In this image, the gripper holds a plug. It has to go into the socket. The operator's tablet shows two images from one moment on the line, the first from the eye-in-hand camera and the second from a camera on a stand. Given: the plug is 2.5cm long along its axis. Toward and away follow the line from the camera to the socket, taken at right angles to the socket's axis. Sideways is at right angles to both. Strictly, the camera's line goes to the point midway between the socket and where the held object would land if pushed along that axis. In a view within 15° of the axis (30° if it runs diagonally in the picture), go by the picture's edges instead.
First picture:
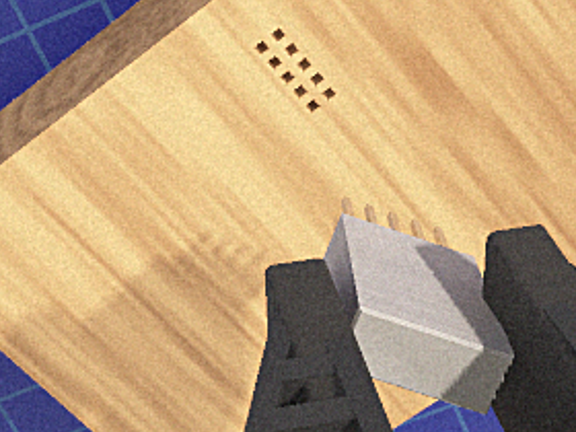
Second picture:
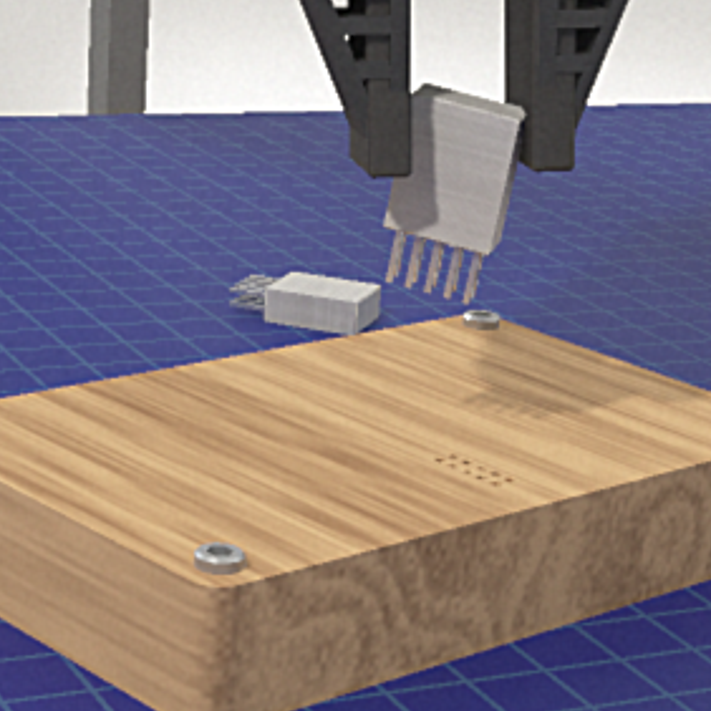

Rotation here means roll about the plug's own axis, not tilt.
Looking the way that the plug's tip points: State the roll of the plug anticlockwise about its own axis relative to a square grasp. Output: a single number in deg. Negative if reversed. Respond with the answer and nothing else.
-24

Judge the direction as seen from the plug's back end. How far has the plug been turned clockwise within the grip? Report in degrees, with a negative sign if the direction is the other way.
24
